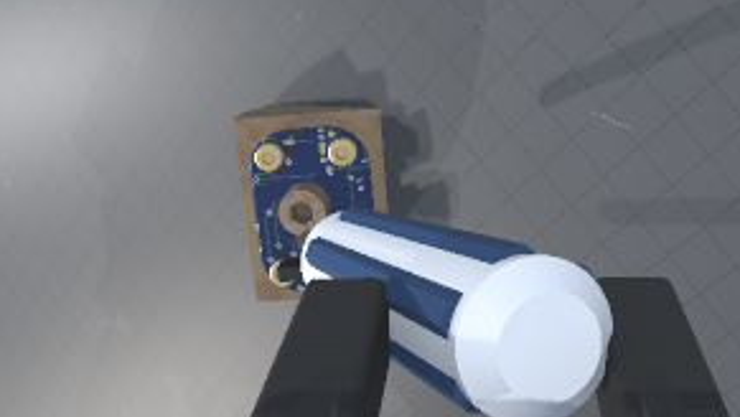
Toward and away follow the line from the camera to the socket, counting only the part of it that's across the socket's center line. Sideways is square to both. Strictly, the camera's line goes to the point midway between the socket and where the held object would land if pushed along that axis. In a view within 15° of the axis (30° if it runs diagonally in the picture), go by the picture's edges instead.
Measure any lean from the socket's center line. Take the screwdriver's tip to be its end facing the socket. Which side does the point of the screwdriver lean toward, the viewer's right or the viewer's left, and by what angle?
The viewer's left, 12°

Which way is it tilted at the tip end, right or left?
left

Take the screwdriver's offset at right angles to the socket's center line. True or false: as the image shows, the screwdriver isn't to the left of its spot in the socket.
True

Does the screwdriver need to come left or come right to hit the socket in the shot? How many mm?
Left, 4.1 mm

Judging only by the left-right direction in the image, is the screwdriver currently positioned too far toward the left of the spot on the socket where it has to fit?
No

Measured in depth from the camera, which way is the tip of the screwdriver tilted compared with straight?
Away from the camera
